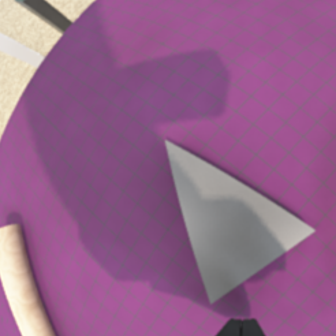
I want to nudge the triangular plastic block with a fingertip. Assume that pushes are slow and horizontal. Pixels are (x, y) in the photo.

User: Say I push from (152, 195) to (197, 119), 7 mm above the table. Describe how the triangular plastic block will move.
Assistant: It slides, and turns clockwise by about 25° (seen from above).
